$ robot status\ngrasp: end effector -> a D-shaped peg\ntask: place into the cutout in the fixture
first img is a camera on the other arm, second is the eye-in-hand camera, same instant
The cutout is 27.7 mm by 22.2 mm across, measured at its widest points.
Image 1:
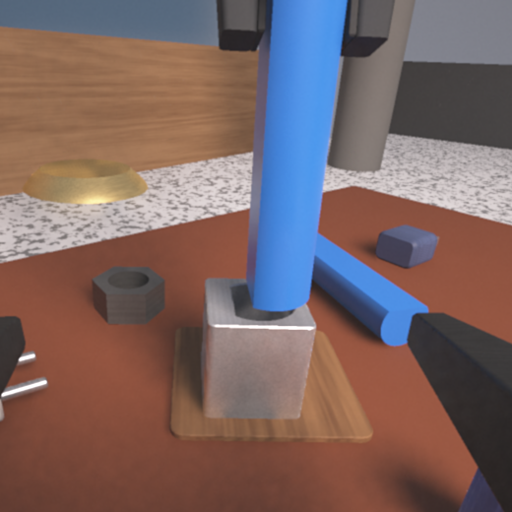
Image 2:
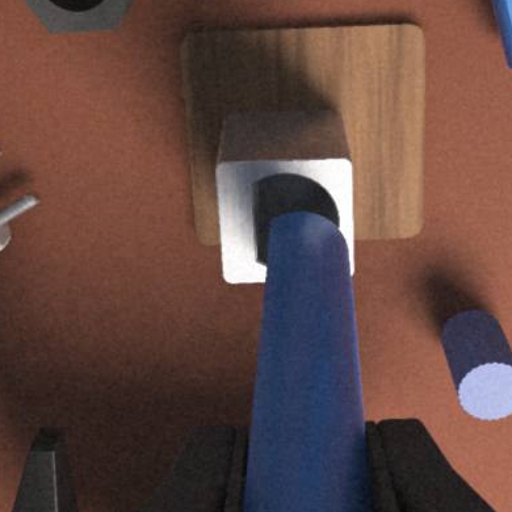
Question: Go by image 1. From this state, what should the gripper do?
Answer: Swing the D-shaped peg's rear end 2 deg to the right, pivoting on its tip. Move the D-shaped peg 4.7 mm to the left and 5.7 mm away from the viewer. Then guide it straight in.
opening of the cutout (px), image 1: (256, 300)
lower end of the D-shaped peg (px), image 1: (270, 292)
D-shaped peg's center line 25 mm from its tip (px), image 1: (276, 222)
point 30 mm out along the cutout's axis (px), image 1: (265, 220)
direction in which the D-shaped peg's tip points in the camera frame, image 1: [-0.01, 0.90, 0.44]
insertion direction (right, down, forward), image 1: [-0.04, 0.90, 0.44]
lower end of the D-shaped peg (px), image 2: (300, 256)
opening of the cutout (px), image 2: (286, 222)
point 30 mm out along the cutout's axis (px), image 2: (287, 279)
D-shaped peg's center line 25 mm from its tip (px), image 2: (299, 307)
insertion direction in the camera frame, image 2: [0.00, -0.32, 0.95]
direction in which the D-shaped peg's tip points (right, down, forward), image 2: [0.03, -0.32, 0.95]
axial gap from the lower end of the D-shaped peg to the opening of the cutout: 6.7 mm
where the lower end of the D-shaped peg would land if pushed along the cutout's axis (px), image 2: (299, 243)
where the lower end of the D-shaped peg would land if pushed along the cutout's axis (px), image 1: (268, 309)

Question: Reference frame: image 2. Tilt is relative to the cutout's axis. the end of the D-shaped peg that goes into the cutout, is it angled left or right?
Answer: right

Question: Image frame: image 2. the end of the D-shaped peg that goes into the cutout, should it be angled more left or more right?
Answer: left
